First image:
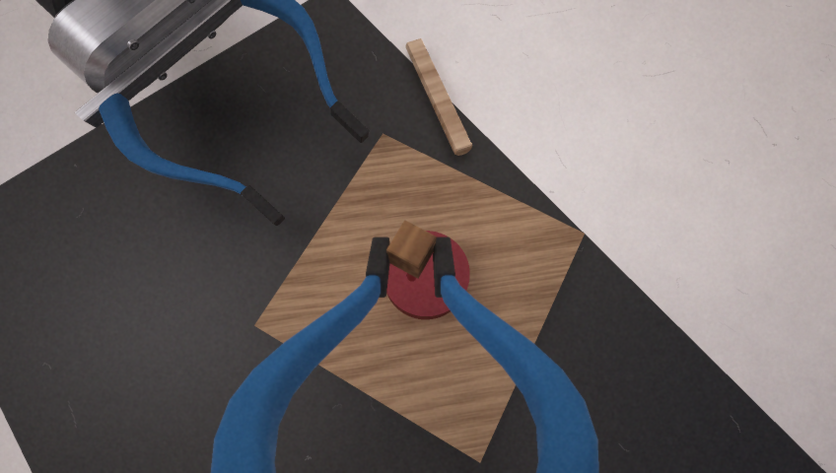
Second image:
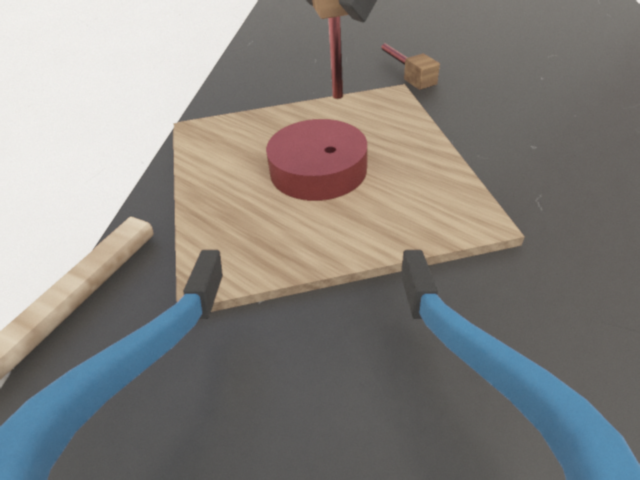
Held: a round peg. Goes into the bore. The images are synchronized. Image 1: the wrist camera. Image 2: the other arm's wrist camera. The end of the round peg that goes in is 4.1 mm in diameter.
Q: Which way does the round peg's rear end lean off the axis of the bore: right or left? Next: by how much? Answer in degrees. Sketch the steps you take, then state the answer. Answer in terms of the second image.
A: Tip at (338, 96)
30 mm back along its center line: (334, 14)
If it were straight, that would be at (335, 14)
The difference has a component of 1.1 px left
At about 2.96 px/mm, that's 1.1 / 2.96 = 0.4 mm
Its rear end leans asin(0.4 / 30) = 1° that way, so its tip points right
=> Left, 1°
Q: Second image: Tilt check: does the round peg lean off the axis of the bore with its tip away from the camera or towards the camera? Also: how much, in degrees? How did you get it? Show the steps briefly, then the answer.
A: If it were straight, the round peg would be seen about 62° from end-on
It's seen about 62° from end-on
Its rear end leans 62 - 62 = 0°
=> 0°
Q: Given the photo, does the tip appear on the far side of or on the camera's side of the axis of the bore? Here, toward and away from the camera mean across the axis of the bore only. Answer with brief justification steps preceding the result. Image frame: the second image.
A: The second image: tip at (338, 96), bore at (330, 149)
The first image: tip at (411, 276), bore at (412, 275)
Let g be the gap along the axis, d the offset away from the second image's camera, and s the offset to the right in the second image
s ≈ 4.0 mm
In the second image it looks 19.8 mm out along the axis: 0.83 g + 0.55 d - 0.01 s = 19.8
In the first image it looks -0.7 mm out along the axis: 0.22 g - 0.69 d - 0.69 s = -0.7
Solving: g = 21.4 mm, d = 3.8 mm
=> Far side
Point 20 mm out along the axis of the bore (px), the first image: (411, 264)
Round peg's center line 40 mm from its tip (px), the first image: (411, 249)
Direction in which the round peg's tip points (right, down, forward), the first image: [-0.01, 0.32, 0.95]
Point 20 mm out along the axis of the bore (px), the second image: (328, 105)
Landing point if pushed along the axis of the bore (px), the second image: (339, 144)
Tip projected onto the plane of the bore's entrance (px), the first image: (412, 286)
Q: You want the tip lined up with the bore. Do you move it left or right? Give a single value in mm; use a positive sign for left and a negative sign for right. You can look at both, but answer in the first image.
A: +0.2
